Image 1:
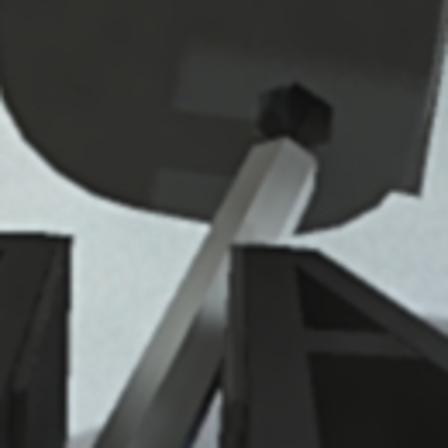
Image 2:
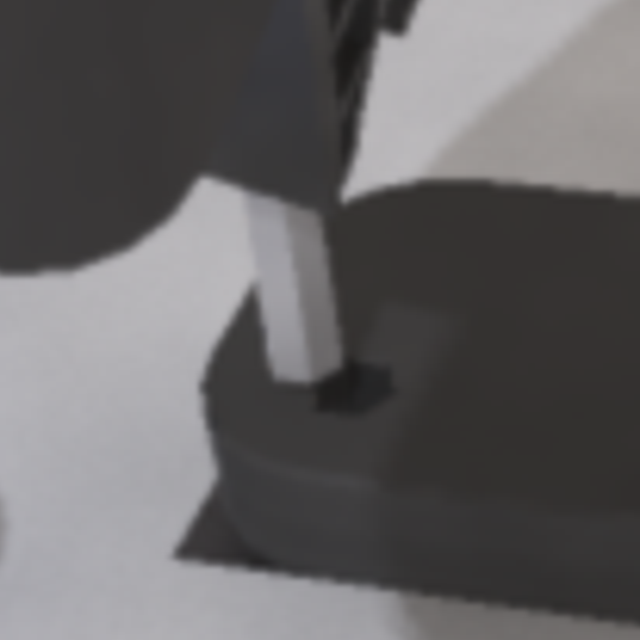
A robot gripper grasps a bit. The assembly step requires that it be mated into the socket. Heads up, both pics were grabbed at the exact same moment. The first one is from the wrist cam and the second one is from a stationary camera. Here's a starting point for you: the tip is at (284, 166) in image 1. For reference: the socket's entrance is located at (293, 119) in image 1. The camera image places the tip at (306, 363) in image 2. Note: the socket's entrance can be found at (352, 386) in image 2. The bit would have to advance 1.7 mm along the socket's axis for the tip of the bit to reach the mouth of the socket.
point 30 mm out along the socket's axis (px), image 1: (184, 372)
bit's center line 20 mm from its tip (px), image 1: (207, 319)
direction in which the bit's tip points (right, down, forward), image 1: [0.36, -0.57, 0.74]
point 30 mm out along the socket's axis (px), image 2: (280, 46)
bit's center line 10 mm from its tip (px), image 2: (288, 251)
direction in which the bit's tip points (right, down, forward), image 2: [0.13, 0.79, 0.60]
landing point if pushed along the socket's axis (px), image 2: (310, 380)
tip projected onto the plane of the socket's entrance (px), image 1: (289, 154)
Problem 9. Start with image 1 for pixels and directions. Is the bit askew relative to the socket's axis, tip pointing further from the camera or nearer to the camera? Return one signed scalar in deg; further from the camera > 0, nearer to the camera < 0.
1
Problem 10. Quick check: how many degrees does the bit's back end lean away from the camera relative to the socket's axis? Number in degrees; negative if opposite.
-1
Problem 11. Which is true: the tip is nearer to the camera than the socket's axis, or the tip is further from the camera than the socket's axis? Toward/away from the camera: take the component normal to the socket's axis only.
further
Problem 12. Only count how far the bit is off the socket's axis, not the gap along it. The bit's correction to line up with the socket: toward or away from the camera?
Toward
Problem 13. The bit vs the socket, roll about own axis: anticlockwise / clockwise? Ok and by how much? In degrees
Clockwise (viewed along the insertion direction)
0°
